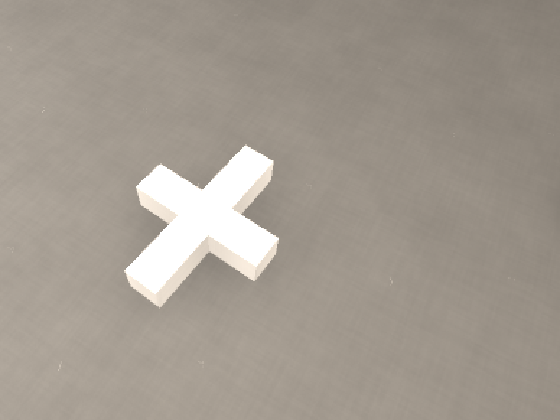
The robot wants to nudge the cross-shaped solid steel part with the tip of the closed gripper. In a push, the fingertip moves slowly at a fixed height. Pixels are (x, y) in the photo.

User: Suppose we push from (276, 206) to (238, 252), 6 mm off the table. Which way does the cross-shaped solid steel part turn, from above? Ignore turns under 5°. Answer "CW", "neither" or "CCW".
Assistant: CW
